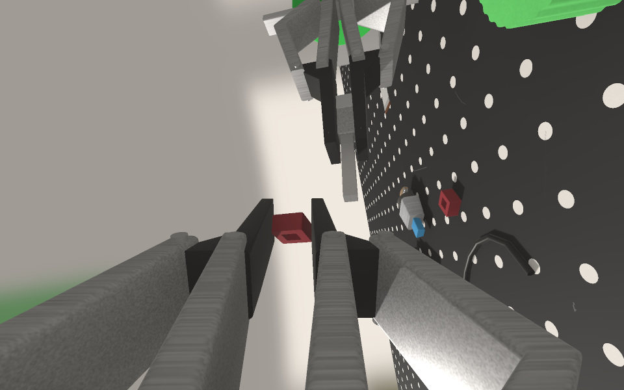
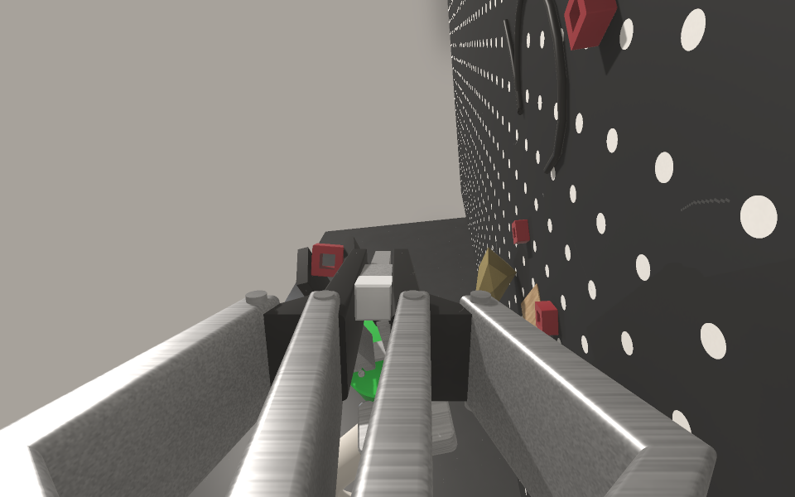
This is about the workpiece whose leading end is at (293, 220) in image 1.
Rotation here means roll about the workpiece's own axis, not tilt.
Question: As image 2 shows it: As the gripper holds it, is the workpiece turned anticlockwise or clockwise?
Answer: Clockwise

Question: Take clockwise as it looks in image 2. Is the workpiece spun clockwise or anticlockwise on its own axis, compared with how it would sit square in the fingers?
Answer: Clockwise
